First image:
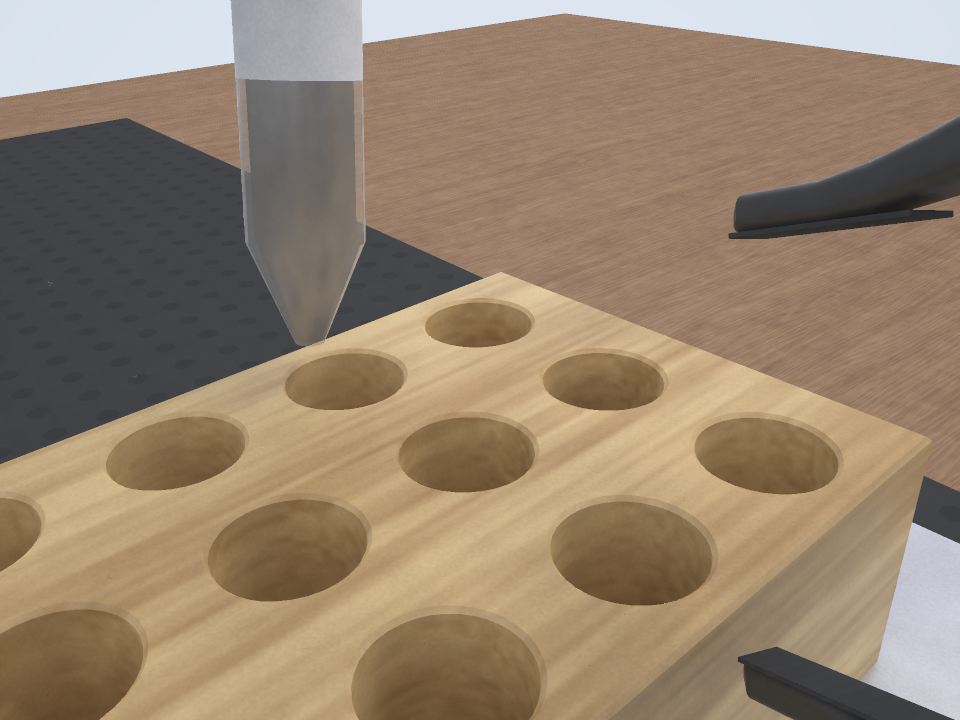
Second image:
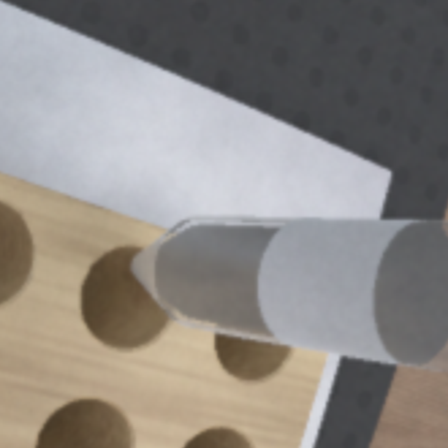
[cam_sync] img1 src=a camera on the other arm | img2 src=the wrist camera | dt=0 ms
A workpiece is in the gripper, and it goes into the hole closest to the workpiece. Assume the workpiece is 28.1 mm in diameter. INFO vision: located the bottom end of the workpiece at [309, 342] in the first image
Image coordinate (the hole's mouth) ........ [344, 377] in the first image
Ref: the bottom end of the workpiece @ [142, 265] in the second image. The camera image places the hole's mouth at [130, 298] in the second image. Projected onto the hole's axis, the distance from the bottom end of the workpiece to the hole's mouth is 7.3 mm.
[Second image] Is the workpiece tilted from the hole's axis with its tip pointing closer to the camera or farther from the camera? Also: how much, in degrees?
Closer, 8 degrees
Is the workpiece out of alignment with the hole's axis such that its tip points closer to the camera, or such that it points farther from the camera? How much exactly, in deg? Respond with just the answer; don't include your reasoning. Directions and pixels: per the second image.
Closer, 8 degrees
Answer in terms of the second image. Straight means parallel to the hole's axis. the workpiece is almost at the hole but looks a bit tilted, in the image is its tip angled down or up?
its tip is angled down.
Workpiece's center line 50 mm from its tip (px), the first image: [302, 133]
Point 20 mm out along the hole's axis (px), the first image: [336, 302]
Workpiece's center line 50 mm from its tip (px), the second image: [268, 279]
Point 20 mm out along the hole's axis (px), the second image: [161, 309]
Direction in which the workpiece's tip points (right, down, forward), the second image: [-0.63, -0.02, 0.77]
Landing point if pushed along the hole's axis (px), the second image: [131, 262]
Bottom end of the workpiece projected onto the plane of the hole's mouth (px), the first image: [313, 368]
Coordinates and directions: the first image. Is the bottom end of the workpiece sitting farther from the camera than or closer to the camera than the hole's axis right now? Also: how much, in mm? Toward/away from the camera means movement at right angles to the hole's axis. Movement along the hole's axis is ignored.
Farther, 6.6 mm
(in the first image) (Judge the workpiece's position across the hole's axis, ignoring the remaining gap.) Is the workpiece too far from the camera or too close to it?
Too far from the camera, by 6.6 mm.
